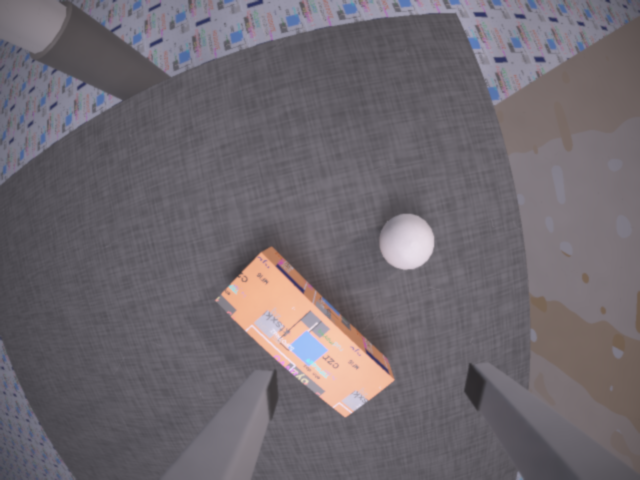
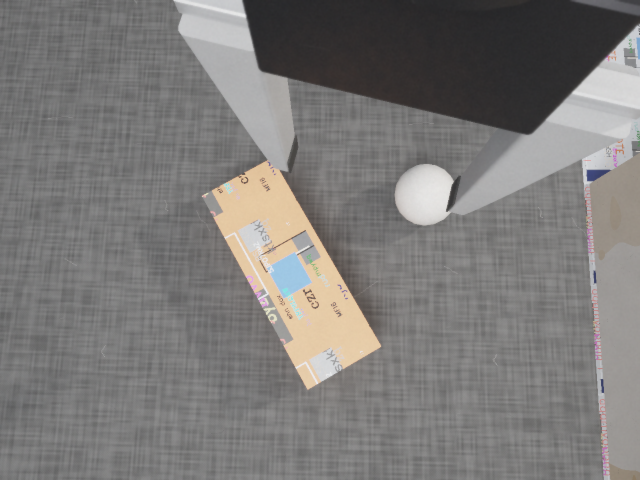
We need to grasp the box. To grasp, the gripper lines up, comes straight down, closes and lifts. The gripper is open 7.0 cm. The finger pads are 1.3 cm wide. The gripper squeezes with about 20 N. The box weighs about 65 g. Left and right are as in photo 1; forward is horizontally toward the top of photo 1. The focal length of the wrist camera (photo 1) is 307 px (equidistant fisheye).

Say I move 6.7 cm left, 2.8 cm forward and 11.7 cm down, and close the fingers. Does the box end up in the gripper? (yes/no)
no
